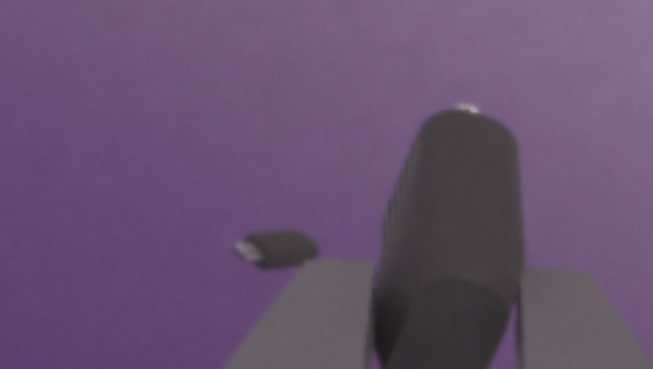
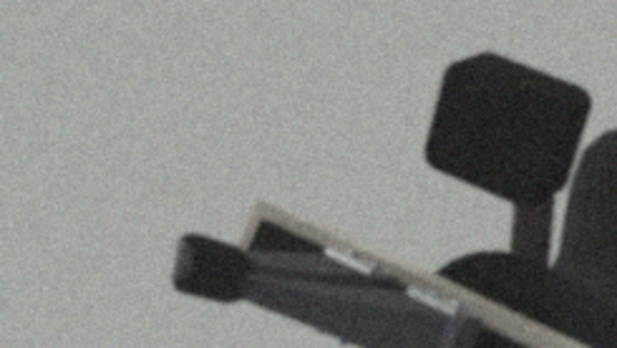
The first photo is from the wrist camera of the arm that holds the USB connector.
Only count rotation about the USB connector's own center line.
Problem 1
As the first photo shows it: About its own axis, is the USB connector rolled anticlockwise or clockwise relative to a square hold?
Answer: clockwise
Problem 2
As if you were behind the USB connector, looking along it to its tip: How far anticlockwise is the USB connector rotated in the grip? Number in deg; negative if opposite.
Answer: -18.9
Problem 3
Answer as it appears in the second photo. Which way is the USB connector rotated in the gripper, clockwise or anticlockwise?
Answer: anticlockwise
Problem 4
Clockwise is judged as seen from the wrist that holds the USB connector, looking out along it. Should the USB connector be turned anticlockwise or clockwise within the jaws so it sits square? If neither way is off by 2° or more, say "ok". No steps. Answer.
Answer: anticlockwise
